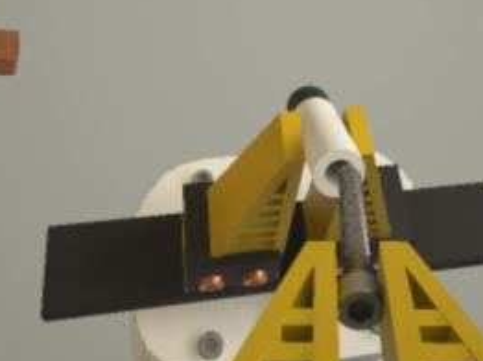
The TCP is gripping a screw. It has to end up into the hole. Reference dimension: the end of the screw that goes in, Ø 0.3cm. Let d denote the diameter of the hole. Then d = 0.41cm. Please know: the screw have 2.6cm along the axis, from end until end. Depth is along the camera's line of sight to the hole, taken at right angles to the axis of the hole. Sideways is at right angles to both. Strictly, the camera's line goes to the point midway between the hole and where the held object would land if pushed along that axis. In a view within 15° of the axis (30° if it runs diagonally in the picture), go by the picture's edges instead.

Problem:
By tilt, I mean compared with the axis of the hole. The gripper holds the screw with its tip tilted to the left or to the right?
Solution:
The tip is tilted to the right.
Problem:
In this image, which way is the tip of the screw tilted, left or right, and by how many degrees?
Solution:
Right, 10 degrees
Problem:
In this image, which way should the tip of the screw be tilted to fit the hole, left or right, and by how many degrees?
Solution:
Left, 10 degrees
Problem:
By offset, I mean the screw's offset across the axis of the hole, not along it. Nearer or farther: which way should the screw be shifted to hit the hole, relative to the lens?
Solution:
Farther
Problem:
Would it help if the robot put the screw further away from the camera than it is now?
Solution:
Yes
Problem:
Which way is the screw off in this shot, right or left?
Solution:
It's off to the right.
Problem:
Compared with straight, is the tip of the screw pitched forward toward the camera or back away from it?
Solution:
The tip is pitched back away from the camera.
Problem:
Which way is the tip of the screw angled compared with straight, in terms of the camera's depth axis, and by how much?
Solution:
Away from the camera, 6°
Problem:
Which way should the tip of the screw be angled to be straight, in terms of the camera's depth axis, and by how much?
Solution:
Toward the camera, 6°
